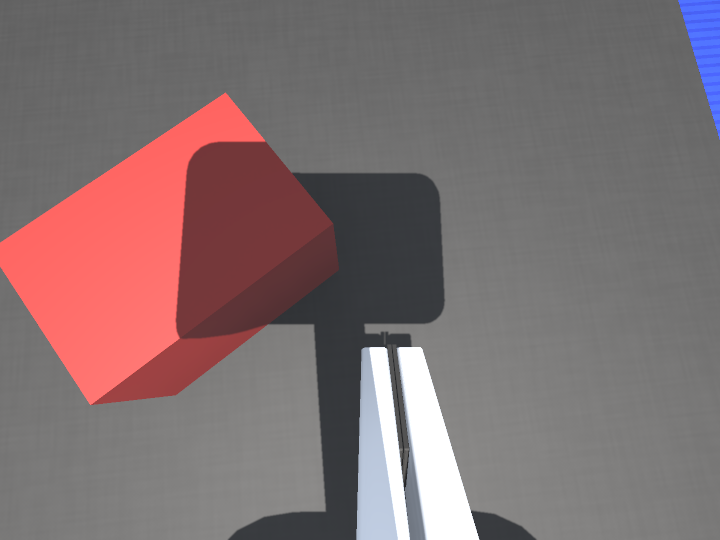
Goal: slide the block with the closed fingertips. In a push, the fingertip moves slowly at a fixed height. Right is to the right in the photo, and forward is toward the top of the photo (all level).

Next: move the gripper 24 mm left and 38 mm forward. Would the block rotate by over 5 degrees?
Yes.

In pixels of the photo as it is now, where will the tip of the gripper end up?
(304, 224)

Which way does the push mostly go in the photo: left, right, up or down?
up

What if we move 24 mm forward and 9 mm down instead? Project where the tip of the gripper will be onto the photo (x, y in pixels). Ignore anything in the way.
(387, 281)

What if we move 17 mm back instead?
(391, 428)

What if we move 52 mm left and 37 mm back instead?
(179, 516)
